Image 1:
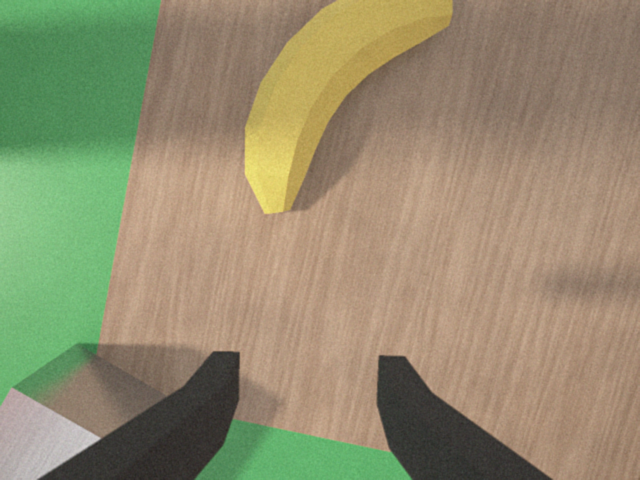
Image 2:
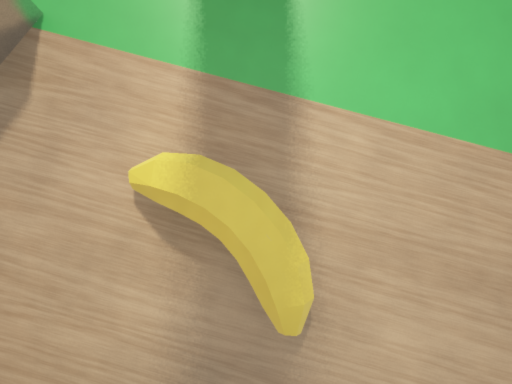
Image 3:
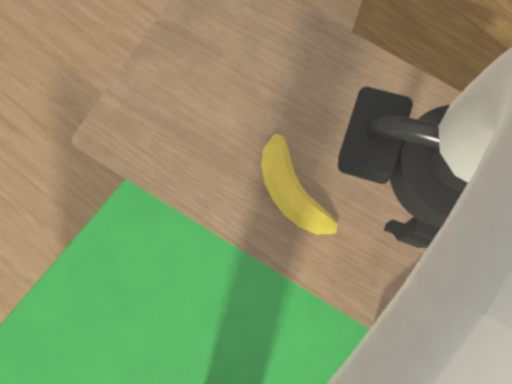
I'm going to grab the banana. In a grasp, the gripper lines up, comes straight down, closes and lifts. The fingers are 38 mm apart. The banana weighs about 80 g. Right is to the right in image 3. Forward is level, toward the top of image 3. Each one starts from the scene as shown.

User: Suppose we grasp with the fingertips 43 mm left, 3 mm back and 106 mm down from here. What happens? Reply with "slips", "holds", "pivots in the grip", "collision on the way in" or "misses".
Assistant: slips

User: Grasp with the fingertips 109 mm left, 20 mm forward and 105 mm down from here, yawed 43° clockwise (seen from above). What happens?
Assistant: A finger hits the banana on the way in.

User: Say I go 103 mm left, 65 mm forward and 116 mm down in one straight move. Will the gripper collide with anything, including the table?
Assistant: Yes
